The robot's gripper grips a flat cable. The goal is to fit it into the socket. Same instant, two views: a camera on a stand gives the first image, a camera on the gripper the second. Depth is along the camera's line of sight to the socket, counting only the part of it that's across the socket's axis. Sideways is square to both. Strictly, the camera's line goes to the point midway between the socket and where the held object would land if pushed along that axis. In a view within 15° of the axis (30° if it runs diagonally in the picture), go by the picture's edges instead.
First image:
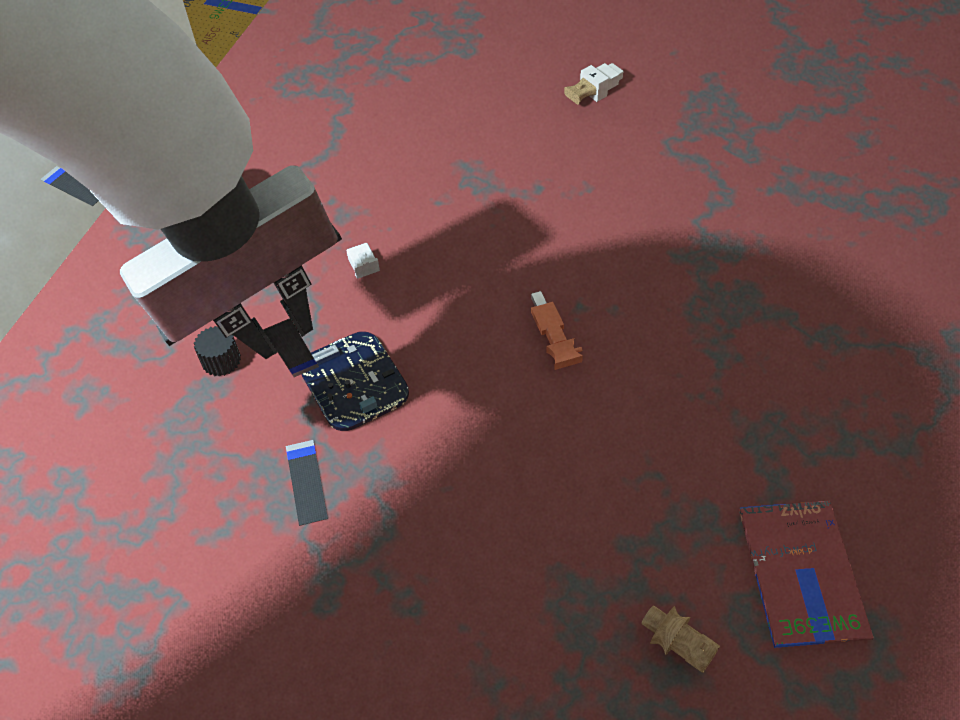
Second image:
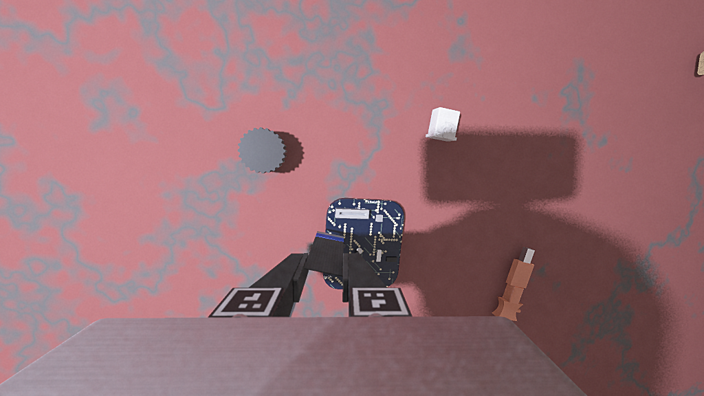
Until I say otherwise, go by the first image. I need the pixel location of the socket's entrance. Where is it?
x=321, y=354
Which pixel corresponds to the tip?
x=306, y=371
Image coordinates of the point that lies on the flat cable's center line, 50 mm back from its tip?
x=279, y=329
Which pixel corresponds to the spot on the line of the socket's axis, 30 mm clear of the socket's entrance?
x=313, y=325
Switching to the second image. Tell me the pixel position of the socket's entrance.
x=352, y=214
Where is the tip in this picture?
x=330, y=234
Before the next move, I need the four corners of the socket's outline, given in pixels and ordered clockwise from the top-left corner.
x=339, y=212, x=365, y=213, x=365, y=215, x=339, y=214
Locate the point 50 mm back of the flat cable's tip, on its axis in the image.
x=324, y=266
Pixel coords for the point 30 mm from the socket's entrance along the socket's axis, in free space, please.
x=363, y=226
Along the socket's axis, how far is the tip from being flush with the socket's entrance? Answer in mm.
6.1 mm
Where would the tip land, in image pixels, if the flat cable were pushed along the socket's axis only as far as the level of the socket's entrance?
x=329, y=231
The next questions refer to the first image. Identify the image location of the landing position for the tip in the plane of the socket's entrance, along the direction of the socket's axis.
x=307, y=377
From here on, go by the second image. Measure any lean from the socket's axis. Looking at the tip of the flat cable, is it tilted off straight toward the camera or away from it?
Away
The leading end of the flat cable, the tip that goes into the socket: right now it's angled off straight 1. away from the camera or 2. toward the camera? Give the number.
1
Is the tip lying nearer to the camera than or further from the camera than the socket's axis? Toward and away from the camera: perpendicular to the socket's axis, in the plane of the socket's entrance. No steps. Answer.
further
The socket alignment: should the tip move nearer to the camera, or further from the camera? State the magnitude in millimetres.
nearer, 2.1 mm
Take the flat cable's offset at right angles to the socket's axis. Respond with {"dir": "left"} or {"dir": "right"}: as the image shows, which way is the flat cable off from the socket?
{"dir": "left"}
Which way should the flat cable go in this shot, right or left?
It should go right.
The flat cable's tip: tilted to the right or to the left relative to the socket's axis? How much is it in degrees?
right, 7.9°
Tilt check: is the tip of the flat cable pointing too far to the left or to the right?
right
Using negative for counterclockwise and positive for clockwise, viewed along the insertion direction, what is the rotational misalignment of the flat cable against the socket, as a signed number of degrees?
+8.2°
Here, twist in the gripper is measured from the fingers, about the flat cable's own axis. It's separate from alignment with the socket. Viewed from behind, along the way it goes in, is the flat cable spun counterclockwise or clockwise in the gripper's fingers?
clockwise
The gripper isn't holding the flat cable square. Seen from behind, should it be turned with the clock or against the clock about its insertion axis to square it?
It should be turned against the clock.
